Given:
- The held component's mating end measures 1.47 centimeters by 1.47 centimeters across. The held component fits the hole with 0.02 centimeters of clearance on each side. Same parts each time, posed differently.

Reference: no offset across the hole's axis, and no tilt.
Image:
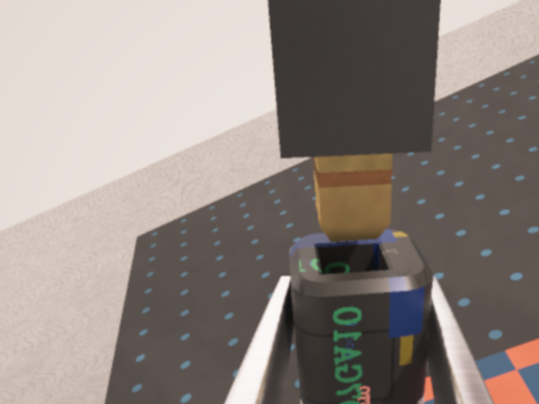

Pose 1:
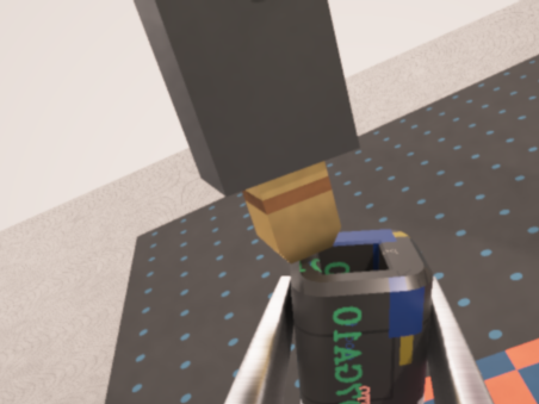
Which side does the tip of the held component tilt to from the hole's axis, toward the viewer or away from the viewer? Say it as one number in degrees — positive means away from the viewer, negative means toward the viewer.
-1
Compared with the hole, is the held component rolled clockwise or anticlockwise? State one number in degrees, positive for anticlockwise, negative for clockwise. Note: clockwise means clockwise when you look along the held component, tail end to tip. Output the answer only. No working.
21
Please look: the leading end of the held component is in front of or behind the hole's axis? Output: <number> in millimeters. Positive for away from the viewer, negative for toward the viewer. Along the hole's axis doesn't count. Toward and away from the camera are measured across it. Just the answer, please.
-0.4
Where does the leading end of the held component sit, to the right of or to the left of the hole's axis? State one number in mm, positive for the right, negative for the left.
-11.0
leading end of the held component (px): (303, 248)
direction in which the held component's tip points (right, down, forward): [0.22, 0.85, 0.48]
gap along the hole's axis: 2.5 mm

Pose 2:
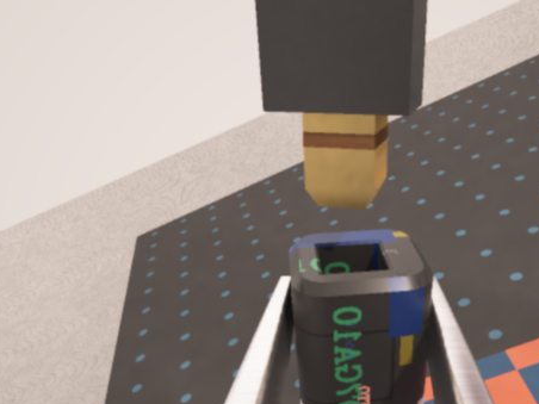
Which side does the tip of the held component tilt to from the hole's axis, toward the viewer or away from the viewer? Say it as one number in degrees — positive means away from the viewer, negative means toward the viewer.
-4
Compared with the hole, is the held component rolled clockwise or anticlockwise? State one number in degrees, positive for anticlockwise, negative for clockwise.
-21
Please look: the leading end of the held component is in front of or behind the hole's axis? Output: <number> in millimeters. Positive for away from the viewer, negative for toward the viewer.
2.8
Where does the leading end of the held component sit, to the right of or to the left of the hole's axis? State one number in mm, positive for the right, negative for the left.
-0.7
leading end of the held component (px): (347, 201)
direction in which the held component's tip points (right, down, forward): [0.00, 0.90, 0.43]
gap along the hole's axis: 12.2 mm

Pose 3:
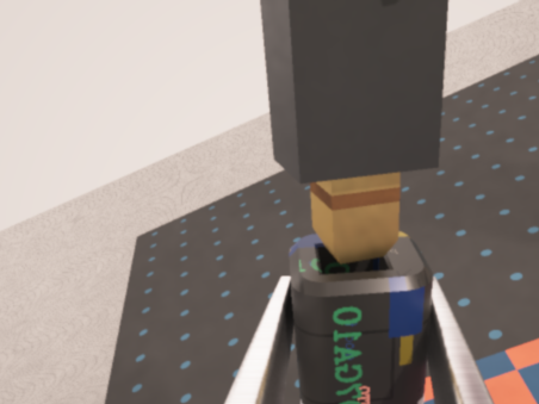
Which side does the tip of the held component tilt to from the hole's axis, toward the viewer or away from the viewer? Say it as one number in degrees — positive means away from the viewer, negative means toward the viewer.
-2
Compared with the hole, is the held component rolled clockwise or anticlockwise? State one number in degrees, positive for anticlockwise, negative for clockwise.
14
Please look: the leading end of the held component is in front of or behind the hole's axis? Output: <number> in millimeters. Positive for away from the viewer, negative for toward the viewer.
-1.8
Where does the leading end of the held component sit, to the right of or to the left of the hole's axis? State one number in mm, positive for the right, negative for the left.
0.6
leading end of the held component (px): (354, 251)
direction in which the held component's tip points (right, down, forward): [0.01, 0.89, 0.46]
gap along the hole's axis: 2.0 mm

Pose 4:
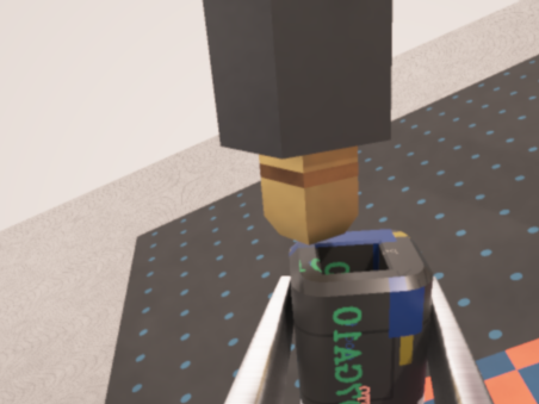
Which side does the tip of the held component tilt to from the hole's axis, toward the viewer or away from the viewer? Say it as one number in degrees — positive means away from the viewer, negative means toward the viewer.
-5
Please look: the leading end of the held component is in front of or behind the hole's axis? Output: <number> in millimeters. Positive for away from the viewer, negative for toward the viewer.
-0.2
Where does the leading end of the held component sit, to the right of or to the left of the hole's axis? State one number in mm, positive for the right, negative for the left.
-8.8
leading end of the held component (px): (312, 234)
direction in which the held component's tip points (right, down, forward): [0.02, 0.91, 0.42]
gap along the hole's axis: 5.8 mm

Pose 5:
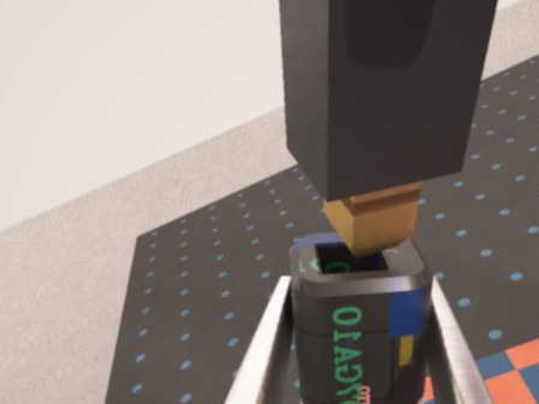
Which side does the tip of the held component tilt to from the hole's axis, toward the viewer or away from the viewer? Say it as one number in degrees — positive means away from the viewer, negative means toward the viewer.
14
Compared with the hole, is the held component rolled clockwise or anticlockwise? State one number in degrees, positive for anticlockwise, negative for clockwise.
18
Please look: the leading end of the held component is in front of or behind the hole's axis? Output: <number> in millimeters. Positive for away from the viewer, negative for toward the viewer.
0.0
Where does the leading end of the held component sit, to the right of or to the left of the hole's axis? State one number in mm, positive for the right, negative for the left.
3.4
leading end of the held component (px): (366, 238)
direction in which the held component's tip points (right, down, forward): [-0.04, 0.72, 0.69]
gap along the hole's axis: 4.4 mm

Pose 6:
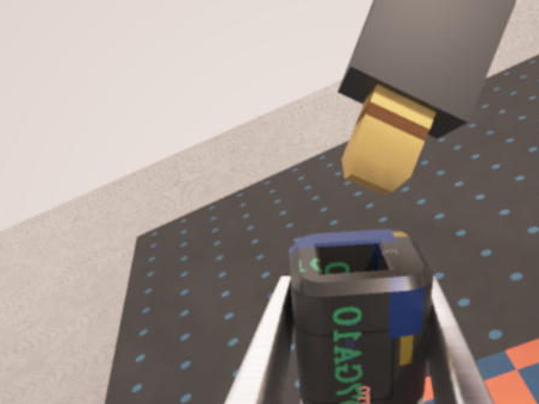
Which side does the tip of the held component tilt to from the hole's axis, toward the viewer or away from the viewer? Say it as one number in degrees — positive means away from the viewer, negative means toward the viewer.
-27
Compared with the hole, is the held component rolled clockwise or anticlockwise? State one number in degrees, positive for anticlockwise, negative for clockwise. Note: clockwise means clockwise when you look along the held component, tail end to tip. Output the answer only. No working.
-2
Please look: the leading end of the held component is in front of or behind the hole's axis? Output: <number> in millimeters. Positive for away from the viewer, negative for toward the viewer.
11.9
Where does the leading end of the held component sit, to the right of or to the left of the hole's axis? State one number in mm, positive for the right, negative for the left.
3.8
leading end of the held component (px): (367, 185)
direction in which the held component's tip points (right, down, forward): [-0.37, 0.93, 0.04]
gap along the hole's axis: 12.9 mm

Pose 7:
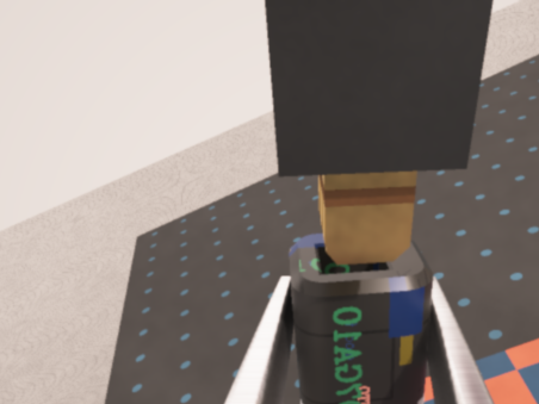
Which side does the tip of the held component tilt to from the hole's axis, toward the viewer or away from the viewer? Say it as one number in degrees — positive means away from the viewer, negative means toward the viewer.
7
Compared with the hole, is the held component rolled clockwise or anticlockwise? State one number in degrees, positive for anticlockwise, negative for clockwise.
0
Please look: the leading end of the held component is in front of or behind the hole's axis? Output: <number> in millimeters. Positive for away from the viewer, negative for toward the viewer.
-18.0
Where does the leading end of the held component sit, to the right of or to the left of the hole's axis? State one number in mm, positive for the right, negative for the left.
2.0
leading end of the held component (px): (361, 247)
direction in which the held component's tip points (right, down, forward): [-0.02, 0.80, 0.60]
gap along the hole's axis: 10.5 mm
